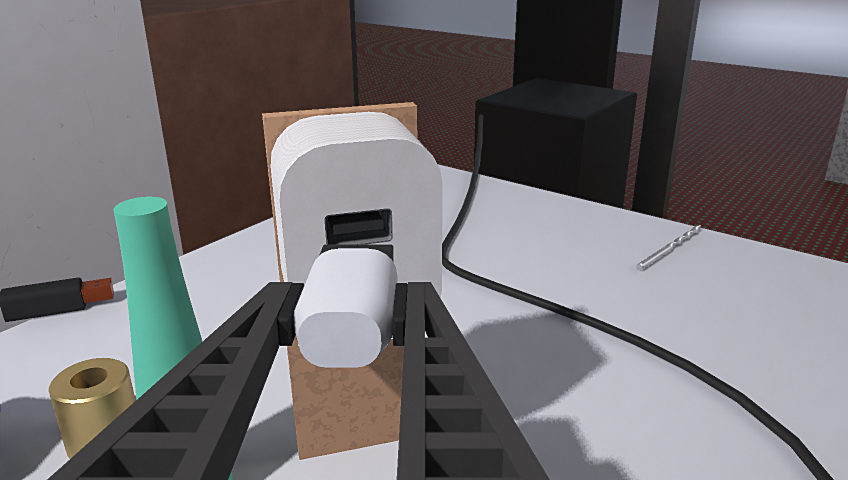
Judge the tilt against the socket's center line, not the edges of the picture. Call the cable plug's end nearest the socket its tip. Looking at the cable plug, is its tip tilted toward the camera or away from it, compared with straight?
away
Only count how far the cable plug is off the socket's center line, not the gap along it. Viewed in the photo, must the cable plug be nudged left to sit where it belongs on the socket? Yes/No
No
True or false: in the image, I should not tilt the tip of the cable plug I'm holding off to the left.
False
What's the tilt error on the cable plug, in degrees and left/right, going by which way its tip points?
13° right
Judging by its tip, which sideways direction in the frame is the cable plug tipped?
Right
